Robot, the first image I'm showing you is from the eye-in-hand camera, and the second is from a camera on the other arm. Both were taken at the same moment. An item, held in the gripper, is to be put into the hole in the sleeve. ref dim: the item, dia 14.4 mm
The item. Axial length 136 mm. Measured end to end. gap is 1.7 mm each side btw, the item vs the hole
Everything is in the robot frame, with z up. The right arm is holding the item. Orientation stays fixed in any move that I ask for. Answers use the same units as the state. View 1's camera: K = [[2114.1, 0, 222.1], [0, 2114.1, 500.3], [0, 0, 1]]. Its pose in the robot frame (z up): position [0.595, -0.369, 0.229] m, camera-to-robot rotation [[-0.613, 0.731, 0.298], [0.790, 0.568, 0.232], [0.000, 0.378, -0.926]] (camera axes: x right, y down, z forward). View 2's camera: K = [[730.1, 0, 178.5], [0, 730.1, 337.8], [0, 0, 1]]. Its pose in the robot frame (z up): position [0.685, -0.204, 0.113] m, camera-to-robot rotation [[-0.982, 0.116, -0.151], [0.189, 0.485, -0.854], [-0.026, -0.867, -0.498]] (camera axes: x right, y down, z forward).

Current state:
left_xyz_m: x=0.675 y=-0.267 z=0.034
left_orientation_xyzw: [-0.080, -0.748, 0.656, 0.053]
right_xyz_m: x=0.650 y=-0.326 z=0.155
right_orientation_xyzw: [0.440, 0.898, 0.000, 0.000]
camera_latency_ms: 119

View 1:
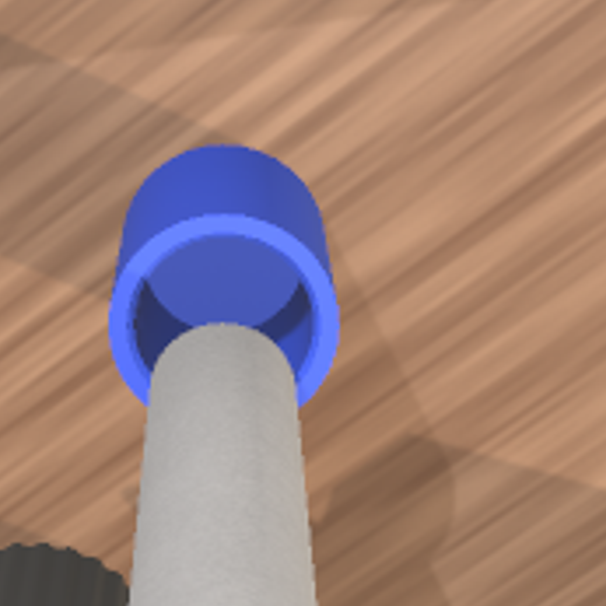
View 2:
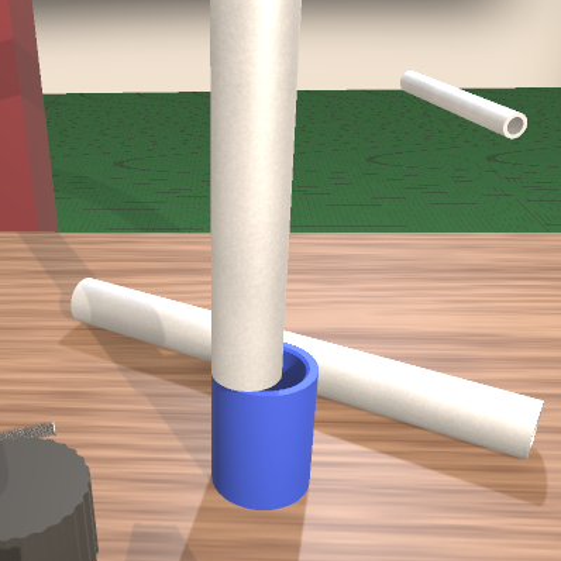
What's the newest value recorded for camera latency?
119 ms

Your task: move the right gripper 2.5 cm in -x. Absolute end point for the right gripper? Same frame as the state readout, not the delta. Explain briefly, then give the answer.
Now at x=0.650 y=-0.326 z=0.155
Move by x=-0.025 y=0.000 z=0.000
x: 0.650 - 0.025 = 0.625
y: -0.326 + 0.000 = -0.326
z: 0.155 + 0.000 = 0.155
So: x=0.625 y=-0.326 z=0.155

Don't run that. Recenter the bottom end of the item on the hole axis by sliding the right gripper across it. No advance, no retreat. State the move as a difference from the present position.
x=-0.005 y=-0.004 z=0.000
